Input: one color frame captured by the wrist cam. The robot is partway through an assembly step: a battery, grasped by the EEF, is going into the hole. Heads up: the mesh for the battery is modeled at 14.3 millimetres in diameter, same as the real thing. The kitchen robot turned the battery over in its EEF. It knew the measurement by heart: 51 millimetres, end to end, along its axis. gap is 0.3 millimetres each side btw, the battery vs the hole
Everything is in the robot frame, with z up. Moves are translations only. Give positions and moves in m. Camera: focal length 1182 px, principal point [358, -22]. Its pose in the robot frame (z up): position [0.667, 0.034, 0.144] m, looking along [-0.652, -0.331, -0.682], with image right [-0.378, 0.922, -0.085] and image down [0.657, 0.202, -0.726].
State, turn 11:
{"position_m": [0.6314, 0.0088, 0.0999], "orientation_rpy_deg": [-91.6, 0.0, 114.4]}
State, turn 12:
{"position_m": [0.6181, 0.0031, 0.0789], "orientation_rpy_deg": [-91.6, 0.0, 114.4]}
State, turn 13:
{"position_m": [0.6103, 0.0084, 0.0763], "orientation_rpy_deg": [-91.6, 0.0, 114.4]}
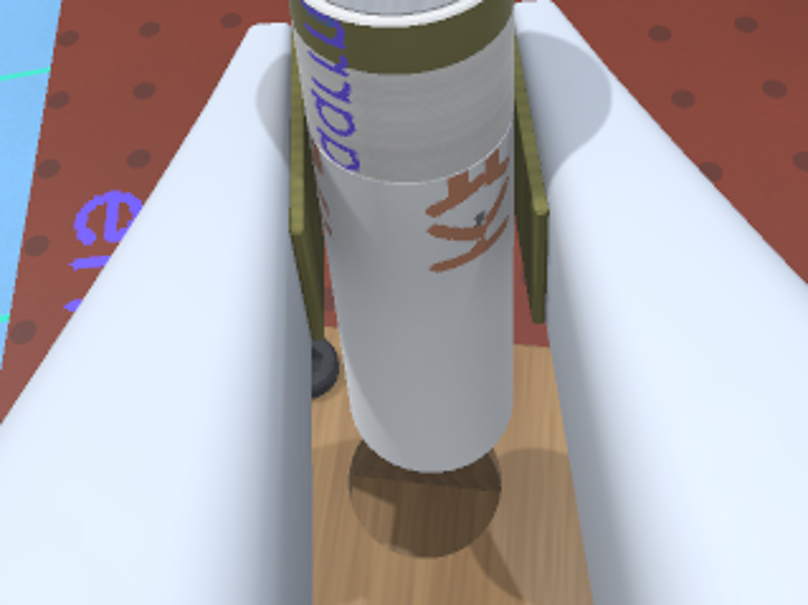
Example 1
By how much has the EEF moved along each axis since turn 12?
[-0.0078, 0.0053, -0.0026]

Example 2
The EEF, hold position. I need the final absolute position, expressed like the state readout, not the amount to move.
[0.6103, 0.0084, 0.0763]

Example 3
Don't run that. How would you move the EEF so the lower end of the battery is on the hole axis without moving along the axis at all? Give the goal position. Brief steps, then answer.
Now at [0.6103, 0.0084, 0.0763]
Move by [0.0005, -0.0013, 0.0000]
x: 0.6103 + 0.0005 = 0.6108
y: 0.0084 - 0.0013 = 0.0071
z: 0.0763 + 0.0000 = 0.0763
=> [0.6108, 0.0071, 0.0763]
